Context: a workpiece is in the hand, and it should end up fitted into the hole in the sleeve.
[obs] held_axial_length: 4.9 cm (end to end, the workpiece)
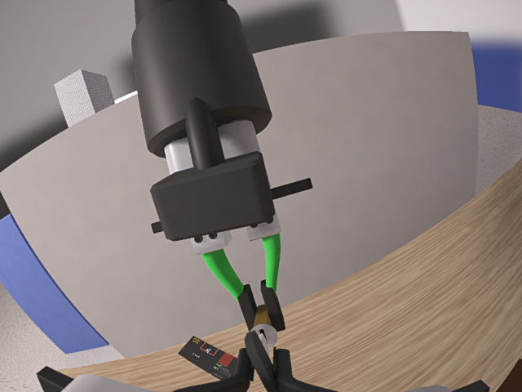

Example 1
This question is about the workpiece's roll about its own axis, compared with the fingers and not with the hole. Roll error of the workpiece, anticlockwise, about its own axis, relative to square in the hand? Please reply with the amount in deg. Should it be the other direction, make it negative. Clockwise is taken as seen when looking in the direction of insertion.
+26

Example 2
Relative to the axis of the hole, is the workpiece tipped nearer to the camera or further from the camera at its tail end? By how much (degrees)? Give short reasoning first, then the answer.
If it were straight, the workpiece would be seen about 24° from end-on
It's seen about 13° from end-on
Its tail end leans 24 - 13 = 11° nearer to the camera, so its tip points further from the camera
=> 11° nearer

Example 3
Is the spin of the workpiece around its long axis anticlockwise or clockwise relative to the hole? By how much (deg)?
9° anticlockwise

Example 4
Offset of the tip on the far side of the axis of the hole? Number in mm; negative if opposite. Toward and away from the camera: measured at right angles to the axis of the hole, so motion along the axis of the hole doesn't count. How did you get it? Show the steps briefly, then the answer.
Tip at (264, 340), hole at (263, 336)
Gap along the axis ≈ 1.5 mm
Pushed straight in, it lands at (264, 338)
Its miss has a component of 2.1 px further from the camera
Scale that way ≈ 1.73 px/mm
Offset = 2.1 / 1.73 = 1.2 mm
=> +1.2

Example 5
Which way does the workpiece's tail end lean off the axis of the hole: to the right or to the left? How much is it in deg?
1° right

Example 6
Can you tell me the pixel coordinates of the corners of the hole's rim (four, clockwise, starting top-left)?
(258, 329), (263, 328), (267, 343), (263, 344)

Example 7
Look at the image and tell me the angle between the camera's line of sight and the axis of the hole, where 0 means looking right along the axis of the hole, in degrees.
24

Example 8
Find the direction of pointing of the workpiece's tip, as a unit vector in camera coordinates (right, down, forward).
[0.02, 0.31, 0.95]

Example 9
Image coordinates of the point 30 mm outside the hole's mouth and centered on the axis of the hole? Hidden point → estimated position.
(260, 364)

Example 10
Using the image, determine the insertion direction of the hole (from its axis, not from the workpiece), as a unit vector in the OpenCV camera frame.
[0.05, 0.13, 0.99]

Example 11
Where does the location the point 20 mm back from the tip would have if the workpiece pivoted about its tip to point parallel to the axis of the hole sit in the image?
(262, 357)
